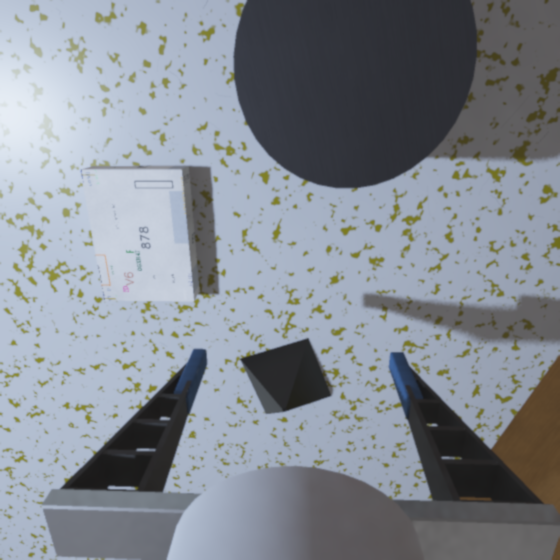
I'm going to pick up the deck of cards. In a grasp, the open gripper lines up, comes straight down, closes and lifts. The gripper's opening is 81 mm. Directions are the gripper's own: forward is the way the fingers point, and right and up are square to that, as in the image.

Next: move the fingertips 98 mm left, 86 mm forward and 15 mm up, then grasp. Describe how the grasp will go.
It's held firmly, and lifts cleanly.

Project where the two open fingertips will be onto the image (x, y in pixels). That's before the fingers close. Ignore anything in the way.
(79, 260) and (205, 261)

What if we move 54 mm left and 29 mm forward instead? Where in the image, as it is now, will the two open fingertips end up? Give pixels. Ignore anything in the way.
(116, 324) and (271, 326)

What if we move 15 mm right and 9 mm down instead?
(241, 374) and (420, 378)

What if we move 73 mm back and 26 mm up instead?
(145, 421) and (452, 429)

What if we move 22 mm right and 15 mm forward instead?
(258, 340) and (429, 343)
